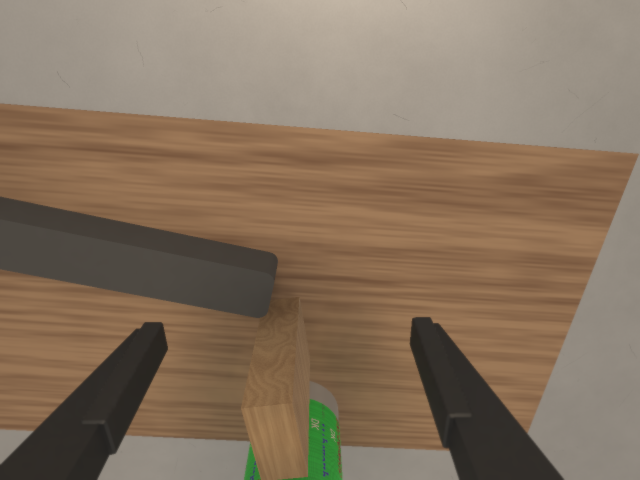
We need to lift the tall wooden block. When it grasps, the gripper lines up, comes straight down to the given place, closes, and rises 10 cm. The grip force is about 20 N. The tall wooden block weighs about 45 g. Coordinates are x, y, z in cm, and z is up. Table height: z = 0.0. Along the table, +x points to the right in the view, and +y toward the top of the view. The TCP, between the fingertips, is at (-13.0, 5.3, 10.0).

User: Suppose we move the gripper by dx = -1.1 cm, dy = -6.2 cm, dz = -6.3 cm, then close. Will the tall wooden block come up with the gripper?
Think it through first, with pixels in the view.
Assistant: Open fingertips: (203, 357) and (351, 354)
Their height above the table: 3.7 cm
Way in: clear.
The fingers overlap it by 4.2 cm from their tips.
Width at the pads: 2.1 cm
Once gripped, the pads press on it about 5° from head-on.
Weight: about 45 g
Center of mass: (282, 377), 1.2 cm horizontally from the middle of where it's gripped
The pads can hold that.
Answer: Yes
